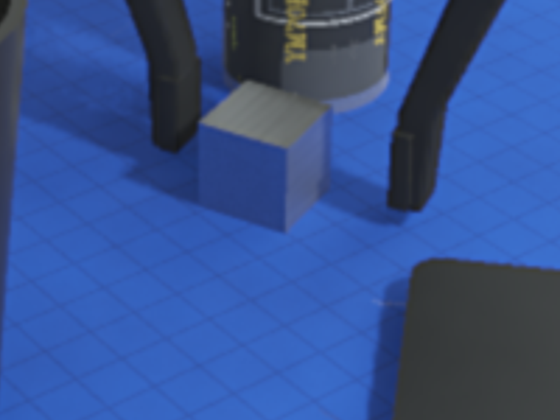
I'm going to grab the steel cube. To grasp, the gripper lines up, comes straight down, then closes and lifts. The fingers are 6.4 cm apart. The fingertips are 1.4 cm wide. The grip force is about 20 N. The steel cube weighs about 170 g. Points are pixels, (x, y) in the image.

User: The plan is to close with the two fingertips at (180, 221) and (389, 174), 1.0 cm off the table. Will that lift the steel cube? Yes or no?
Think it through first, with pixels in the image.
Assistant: Way in: clear.
The fingers overlap it by 1.8 cm from their tips.
They meet a corner or a slope.
That's too steep for friction to hold.
Answer: No
